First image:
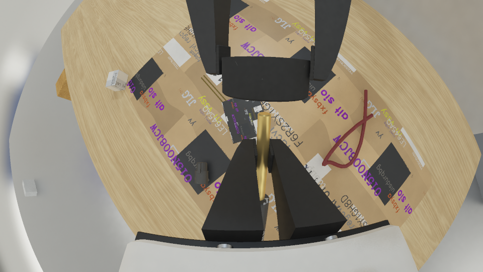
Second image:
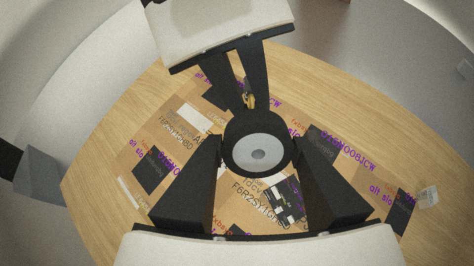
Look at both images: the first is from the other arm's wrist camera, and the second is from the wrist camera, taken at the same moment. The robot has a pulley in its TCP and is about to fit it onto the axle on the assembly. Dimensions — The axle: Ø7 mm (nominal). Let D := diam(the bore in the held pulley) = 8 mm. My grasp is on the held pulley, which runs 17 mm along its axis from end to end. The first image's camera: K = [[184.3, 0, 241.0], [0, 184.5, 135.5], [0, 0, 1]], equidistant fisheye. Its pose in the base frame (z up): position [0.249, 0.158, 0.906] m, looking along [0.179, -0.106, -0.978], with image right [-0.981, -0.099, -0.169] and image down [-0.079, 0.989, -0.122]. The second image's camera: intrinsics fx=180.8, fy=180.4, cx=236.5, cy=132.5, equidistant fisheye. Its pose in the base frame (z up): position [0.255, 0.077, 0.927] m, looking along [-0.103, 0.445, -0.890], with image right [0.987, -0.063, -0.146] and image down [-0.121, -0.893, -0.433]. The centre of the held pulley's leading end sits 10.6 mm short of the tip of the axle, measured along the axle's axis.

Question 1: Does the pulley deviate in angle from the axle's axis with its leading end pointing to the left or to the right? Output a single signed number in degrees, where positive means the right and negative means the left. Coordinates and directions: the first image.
0
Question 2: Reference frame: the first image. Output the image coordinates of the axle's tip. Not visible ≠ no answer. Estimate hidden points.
(264, 113)
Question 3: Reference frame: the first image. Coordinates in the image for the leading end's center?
(265, 93)
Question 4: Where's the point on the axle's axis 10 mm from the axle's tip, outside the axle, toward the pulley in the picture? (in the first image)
(265, 94)
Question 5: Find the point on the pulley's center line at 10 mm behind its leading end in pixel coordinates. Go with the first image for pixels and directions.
(265, 73)
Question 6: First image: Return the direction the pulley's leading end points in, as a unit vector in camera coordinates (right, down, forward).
[0.00, 0.92, 0.39]
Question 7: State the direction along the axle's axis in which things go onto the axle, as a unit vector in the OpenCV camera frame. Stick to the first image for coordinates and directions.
[0.00, 0.92, 0.39]
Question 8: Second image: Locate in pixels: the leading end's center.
(256, 136)
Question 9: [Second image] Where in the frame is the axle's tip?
(255, 128)
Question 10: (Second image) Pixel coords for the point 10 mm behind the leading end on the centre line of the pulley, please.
(257, 146)
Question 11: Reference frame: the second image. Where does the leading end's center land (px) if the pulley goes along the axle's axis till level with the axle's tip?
(255, 128)
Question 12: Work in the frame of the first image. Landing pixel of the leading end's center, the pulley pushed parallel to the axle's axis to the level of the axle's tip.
(264, 113)
